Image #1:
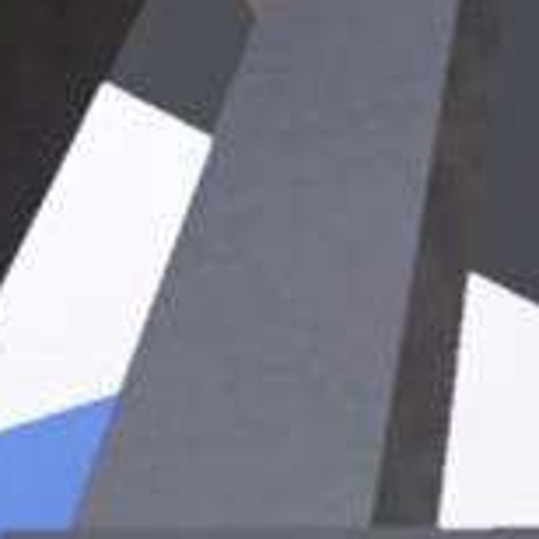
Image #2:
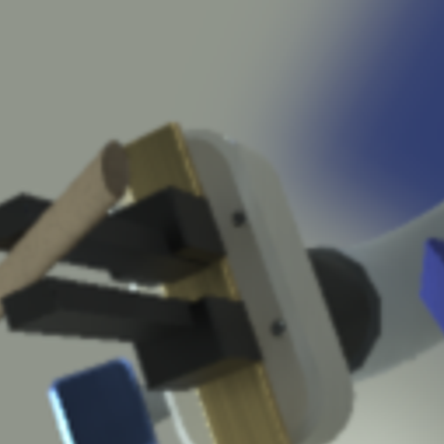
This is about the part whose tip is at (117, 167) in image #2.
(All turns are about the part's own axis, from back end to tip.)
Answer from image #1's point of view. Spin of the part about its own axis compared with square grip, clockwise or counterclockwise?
counterclockwise

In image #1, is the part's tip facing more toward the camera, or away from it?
away

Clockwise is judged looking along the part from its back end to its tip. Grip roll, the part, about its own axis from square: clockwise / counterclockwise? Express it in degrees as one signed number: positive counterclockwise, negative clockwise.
17

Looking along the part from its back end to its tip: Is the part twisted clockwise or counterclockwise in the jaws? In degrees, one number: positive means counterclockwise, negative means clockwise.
17

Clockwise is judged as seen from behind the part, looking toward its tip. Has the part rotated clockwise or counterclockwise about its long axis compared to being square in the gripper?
counterclockwise
